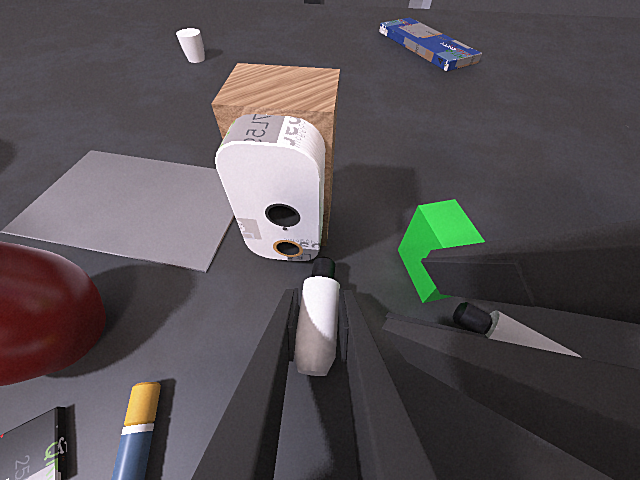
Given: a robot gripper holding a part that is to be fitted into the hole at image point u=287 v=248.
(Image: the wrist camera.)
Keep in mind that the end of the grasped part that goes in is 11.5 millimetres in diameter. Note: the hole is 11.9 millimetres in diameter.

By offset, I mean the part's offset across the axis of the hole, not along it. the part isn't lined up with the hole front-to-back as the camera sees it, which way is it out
back, away from the camera

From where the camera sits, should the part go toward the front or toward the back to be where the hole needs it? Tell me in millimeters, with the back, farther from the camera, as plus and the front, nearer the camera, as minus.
-5.9 mm

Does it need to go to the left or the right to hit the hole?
left

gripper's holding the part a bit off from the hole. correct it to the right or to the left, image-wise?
to the left
